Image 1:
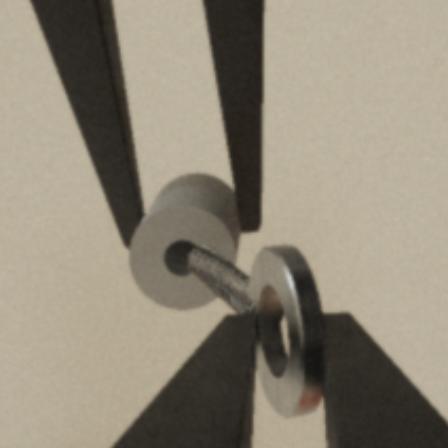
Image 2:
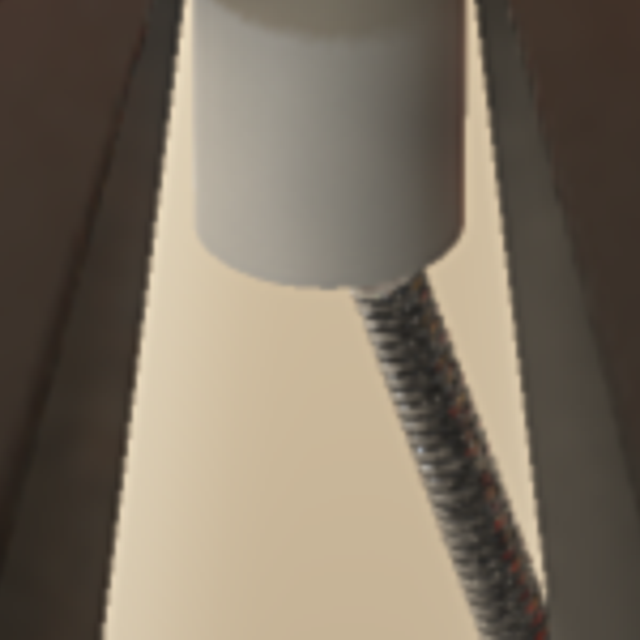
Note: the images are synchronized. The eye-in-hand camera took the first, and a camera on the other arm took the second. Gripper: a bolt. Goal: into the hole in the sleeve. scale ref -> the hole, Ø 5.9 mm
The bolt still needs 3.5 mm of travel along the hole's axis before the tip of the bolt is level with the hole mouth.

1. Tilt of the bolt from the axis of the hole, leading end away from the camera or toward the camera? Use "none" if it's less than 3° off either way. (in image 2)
none
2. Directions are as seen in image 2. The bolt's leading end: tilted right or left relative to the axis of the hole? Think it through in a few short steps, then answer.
Leading end at (383, 269)
20 mm back along its center line: (484, 541)
If it were straight, that would be at (381, 561)
The difference has a component of 103.0 px right
At about 15.61 px/mm, that's 103.0 / 15.61 = 6.6 mm
Its tail end leans asin(6.6 / 20) = 19° that way, so its leading end points left
=> left
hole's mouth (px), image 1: (182, 258)
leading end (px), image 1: (202, 260)
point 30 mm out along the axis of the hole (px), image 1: (160, 319)
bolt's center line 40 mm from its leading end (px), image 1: (289, 333)
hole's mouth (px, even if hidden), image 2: (329, 215)
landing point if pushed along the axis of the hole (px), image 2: (384, 216)
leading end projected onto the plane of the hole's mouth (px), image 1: (203, 254)
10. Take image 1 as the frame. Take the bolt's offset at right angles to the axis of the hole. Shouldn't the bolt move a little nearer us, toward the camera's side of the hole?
No
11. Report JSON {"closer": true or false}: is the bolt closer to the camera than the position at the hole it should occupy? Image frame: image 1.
{"closer": true}
